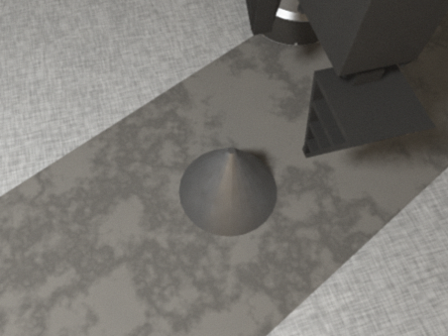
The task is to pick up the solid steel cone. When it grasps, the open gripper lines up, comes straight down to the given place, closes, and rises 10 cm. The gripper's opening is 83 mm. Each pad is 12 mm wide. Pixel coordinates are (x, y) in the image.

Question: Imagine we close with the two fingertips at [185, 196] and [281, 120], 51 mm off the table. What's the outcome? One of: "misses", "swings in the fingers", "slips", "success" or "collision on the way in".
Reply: slips
